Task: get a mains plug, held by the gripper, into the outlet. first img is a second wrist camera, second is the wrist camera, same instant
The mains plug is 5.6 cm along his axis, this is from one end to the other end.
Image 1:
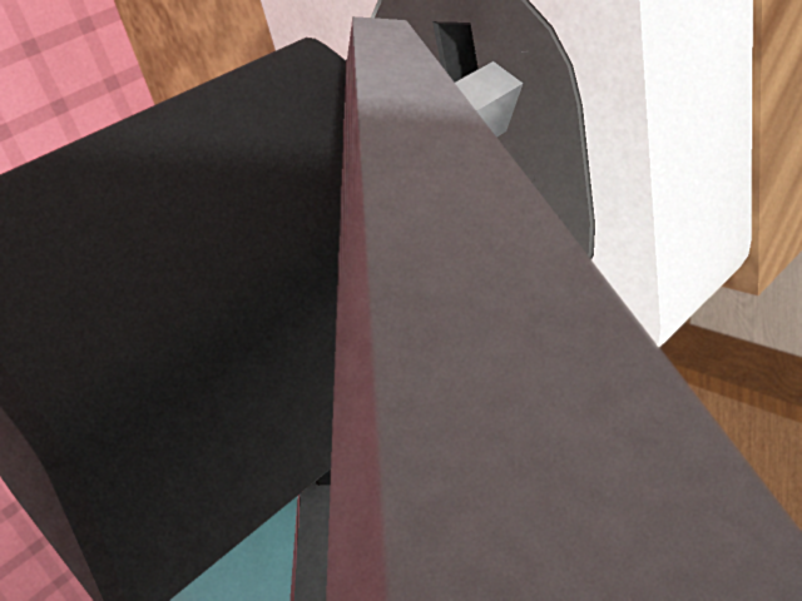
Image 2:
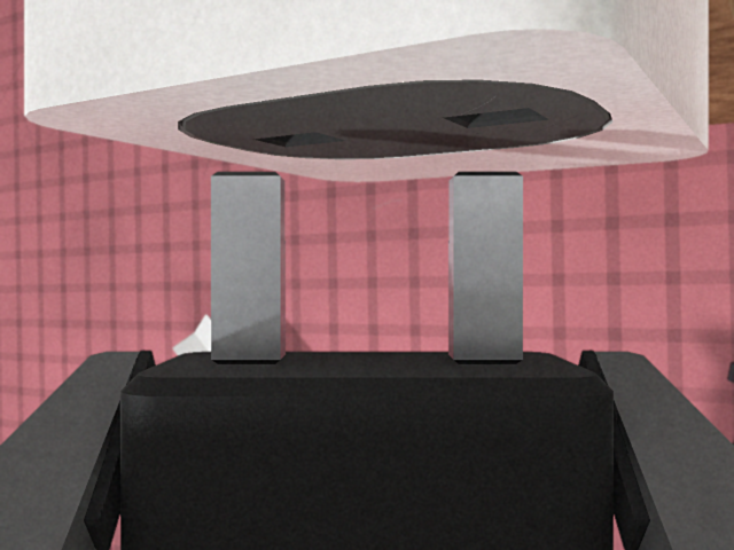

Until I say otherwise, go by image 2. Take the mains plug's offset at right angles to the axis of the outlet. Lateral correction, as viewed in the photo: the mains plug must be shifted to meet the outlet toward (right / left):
Right
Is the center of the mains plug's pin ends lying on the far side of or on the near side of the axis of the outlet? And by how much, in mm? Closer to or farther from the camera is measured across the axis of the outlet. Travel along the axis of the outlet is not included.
Near side, 4.2 mm
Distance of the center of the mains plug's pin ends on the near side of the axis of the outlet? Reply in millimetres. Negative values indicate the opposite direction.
+4.2
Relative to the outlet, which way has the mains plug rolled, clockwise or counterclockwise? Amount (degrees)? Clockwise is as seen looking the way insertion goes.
Clockwise, 30 degrees
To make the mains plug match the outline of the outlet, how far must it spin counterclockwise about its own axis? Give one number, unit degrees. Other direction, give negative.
+30
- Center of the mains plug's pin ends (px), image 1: [478, 171]
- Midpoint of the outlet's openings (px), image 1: [474, 147]
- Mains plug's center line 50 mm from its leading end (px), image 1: [82, 427]
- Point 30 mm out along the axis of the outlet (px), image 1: [281, 268]
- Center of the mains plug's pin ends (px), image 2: [367, 173]
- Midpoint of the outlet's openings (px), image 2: [390, 130]
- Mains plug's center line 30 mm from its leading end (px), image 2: [367, 493]
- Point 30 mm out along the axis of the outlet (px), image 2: [390, 432]
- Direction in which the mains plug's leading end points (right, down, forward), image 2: [0.00, -1.00, 0.00]
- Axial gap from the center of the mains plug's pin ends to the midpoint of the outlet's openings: 4.8 mm
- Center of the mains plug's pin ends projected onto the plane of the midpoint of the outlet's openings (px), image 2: [367, 121]
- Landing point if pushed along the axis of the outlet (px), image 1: [505, 153]
